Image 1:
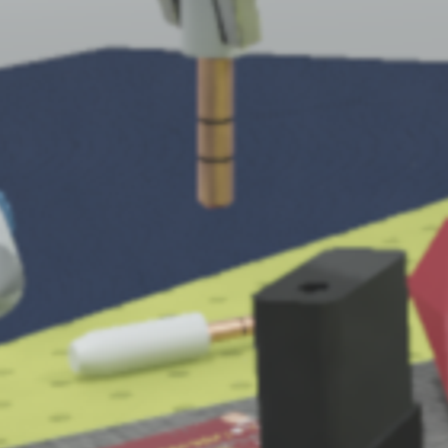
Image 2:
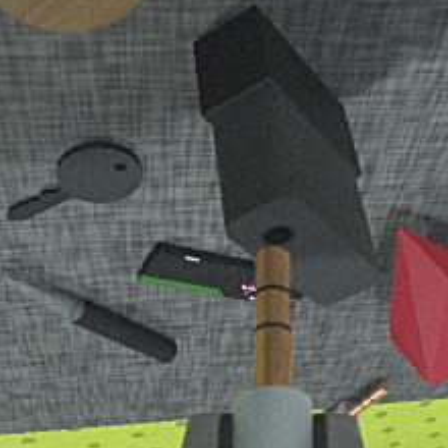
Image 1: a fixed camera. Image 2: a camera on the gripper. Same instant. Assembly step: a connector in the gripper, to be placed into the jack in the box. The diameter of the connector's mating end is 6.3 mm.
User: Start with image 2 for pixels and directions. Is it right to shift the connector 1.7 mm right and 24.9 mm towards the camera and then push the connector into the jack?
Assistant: No. That move goes the wrong way. Swing the connector's back end 8 degrees right, pivoting on its tip. Move the connector 1.7 mm right and 24.9 mm away from the camera. Then slide it straight in.
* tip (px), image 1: (215, 204)
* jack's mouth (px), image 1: (313, 287)
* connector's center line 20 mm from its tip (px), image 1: (215, 102)
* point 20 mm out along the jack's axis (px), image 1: (308, 188)
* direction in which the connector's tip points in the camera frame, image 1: [0.01, 0.93, 0.37]
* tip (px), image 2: (272, 253)
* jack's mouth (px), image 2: (278, 235)
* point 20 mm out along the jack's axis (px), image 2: (291, 311)
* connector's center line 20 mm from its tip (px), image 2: (272, 348)
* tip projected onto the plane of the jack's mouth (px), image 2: (258, 166)
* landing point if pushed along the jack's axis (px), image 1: (222, 313)
